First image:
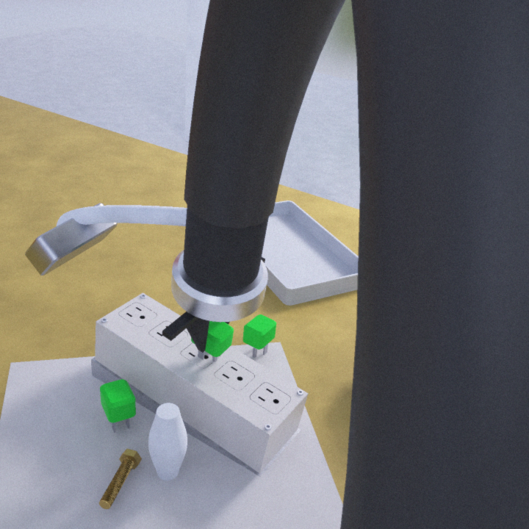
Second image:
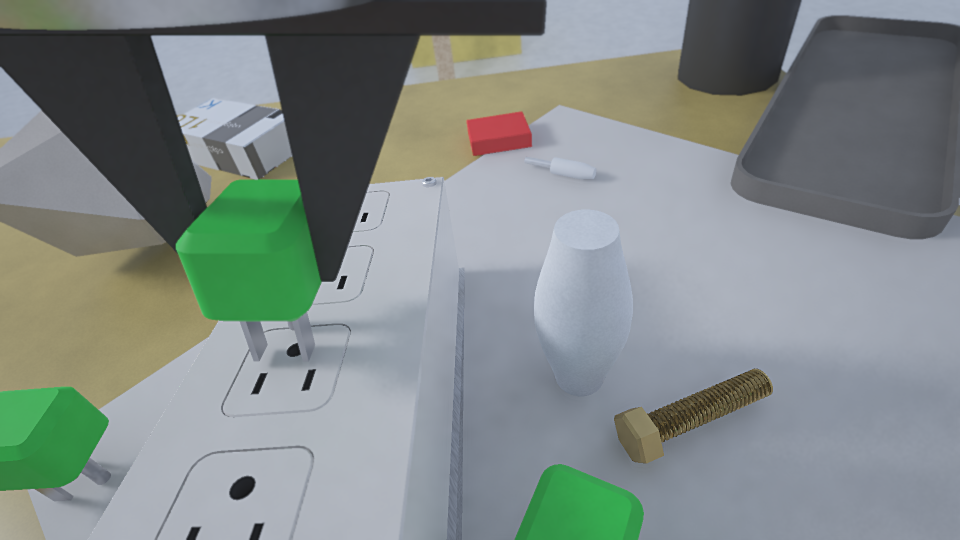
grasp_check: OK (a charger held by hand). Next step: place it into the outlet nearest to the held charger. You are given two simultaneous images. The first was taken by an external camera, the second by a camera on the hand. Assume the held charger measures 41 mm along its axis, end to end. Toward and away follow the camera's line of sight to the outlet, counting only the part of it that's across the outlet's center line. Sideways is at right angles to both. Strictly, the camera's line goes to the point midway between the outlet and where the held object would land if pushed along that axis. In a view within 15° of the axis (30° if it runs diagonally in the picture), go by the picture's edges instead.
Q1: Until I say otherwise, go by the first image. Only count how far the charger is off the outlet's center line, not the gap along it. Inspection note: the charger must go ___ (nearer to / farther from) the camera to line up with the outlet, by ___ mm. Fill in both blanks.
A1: Farther from, 3 mm
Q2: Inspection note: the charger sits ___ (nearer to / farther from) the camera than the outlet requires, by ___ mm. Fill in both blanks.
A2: Nearer to, 3 mm
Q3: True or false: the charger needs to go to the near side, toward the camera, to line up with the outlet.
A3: False
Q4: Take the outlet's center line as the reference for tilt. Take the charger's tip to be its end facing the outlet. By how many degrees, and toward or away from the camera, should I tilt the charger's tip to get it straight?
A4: 6 degrees, toward the camera.
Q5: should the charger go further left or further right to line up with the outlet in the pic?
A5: further left
